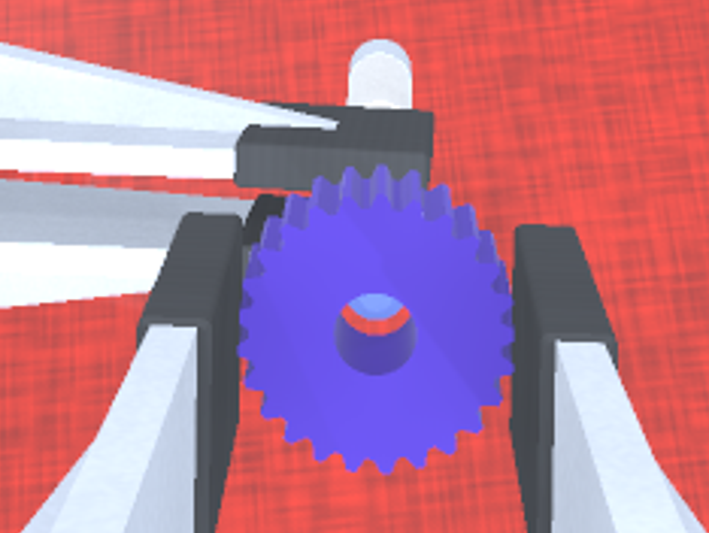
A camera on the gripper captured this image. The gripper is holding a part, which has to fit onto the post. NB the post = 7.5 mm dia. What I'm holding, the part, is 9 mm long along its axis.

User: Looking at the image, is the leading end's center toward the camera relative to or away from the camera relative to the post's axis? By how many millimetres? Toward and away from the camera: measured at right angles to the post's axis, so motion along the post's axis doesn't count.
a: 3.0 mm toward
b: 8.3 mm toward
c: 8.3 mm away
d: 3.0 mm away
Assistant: b

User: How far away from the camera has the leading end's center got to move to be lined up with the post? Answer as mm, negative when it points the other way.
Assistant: +8.3

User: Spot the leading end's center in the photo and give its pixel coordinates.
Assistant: (376,296)

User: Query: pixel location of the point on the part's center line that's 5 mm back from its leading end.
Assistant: (375,317)

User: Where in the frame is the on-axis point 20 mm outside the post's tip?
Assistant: (374,375)

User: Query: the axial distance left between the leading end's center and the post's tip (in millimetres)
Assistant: 20.4

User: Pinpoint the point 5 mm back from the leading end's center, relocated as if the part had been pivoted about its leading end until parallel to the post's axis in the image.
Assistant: (375,317)

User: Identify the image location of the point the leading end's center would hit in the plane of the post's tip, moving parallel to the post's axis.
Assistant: (377,223)

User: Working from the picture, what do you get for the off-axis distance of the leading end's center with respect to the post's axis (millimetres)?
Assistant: 8.3
